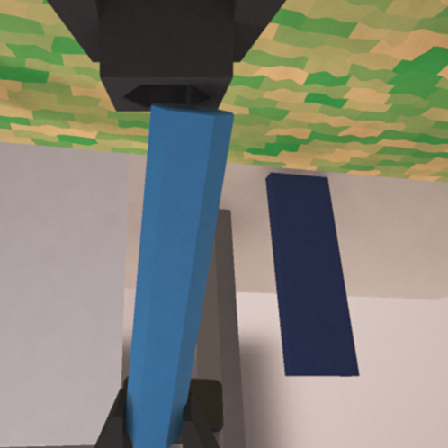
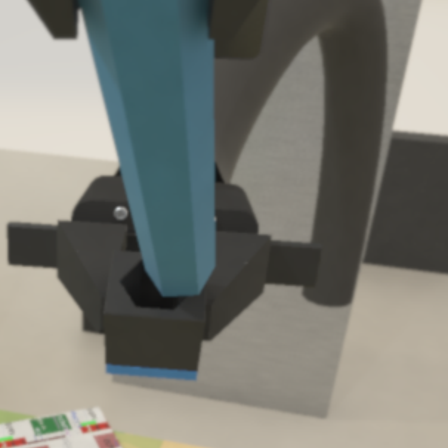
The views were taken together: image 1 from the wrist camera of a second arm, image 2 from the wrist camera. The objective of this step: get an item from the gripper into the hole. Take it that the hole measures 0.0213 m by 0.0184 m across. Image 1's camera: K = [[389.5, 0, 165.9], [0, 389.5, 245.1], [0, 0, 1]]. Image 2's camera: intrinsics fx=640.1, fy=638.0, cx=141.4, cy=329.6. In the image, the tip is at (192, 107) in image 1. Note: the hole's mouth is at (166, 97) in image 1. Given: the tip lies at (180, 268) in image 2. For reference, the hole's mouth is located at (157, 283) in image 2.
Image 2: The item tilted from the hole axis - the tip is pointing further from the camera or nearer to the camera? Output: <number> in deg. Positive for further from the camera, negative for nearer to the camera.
20
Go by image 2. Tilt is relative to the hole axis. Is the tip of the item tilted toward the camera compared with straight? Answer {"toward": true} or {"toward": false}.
{"toward": false}
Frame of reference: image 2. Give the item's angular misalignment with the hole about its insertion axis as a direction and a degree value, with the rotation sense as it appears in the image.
anticlockwise 4 deg
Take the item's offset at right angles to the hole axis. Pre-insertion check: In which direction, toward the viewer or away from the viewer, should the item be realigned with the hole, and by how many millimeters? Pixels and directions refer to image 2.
Toward the viewer, 3.4 mm
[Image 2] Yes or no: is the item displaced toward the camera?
No
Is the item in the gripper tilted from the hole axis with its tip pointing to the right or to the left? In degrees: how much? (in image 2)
Right, 6 degrees
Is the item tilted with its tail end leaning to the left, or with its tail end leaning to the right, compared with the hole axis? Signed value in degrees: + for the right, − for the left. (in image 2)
-6
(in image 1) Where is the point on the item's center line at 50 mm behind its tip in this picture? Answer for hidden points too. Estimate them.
(170, 291)
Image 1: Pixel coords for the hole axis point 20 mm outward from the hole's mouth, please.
(166, 180)
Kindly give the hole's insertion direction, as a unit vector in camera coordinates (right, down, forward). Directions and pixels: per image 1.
[0.00, -1.00, -0.07]
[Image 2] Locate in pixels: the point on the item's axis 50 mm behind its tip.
(167, 169)
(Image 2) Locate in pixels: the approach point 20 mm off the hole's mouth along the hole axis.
(160, 231)
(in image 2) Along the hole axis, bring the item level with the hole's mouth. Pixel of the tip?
(179, 276)
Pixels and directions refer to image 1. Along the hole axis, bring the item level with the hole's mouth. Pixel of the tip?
(192, 93)
